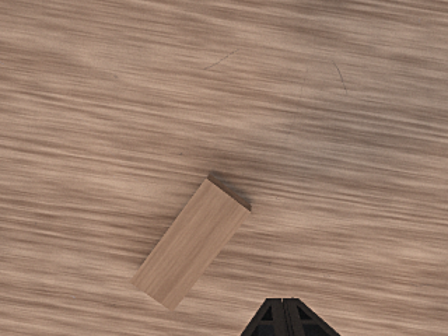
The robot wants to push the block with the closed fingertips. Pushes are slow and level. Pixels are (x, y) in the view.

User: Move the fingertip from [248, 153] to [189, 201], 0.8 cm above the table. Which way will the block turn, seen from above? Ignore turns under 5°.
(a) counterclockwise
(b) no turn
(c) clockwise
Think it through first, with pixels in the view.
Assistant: In the view, it goes mostly left.
The center of mass is at [191, 242].
The push's line passes above the center of mass.
Pushing left, above the center of mass, turns it counterclockwise.
Answer: a
